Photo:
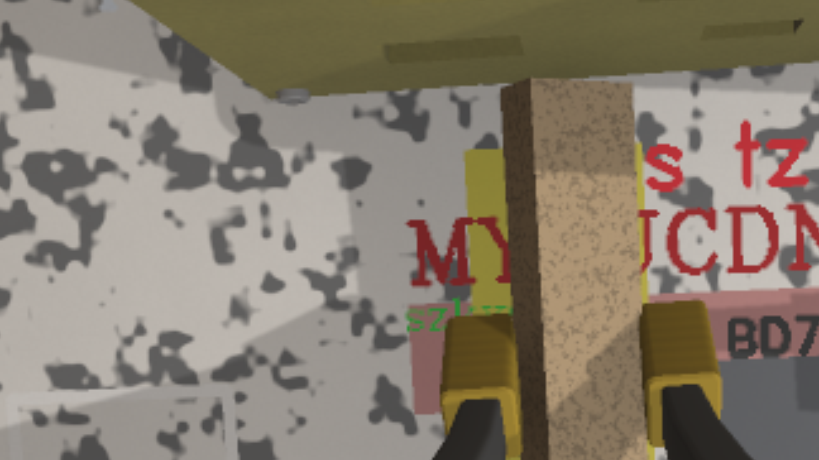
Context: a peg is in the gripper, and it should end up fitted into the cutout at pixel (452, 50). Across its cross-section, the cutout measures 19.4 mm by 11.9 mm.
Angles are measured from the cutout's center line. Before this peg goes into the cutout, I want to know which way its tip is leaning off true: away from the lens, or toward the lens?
Toward the lens
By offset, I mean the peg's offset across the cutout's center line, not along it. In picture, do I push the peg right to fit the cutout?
No
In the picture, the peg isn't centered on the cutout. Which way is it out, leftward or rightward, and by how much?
Rightward, 15.8 mm
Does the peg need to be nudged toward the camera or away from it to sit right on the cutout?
Toward it
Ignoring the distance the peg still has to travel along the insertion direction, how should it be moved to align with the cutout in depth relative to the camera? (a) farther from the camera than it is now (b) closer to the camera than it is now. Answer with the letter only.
b
